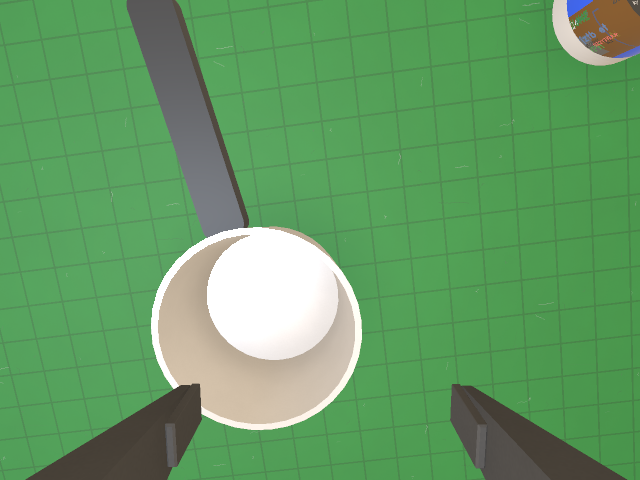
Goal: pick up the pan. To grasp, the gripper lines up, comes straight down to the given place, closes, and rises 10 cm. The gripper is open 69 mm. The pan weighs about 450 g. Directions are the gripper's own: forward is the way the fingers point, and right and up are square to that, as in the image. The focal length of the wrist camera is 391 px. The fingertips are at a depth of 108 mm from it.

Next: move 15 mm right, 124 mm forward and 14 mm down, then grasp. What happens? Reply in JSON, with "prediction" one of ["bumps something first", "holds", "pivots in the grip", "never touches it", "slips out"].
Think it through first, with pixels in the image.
Open fingertips: (292, 309) and (408, 309)
Their height above the table: 39 mm
Way in: clear.
The fingers overlap it by 30 mm from their tips.
Width at the pads: 5 mm
Once gripped, the pads press on it about 10° from head-on.
Weight: about 450 g
Center of mass: (263, 295), 54 mm horizontally from the middle of where it's gripped
The pads can hold that.
Answer: {"prediction": "holds"}
